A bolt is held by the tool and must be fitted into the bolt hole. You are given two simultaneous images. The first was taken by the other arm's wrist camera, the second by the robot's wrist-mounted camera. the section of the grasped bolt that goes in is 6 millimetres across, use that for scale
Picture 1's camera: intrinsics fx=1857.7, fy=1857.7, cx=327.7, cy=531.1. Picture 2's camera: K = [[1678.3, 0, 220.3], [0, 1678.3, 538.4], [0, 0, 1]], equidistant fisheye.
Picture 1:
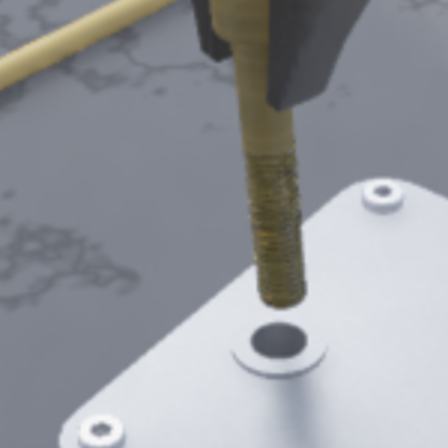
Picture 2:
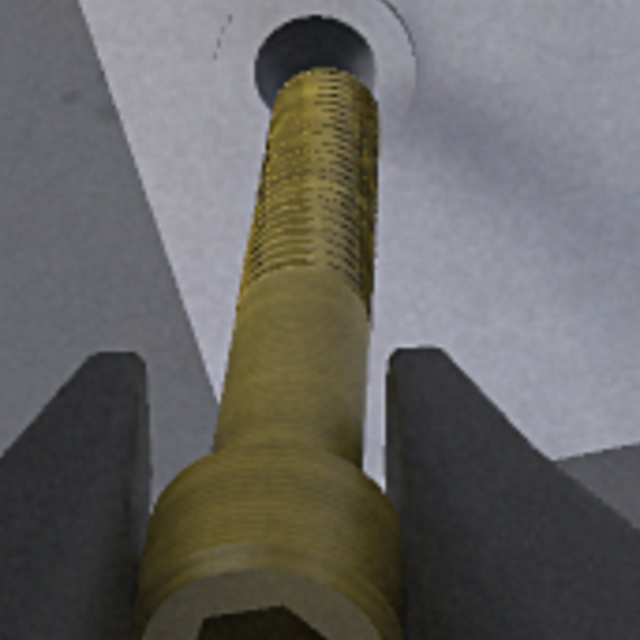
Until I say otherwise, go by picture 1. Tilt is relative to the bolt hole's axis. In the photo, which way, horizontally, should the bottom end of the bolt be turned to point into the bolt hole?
Left

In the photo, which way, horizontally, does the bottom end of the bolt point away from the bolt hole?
Right
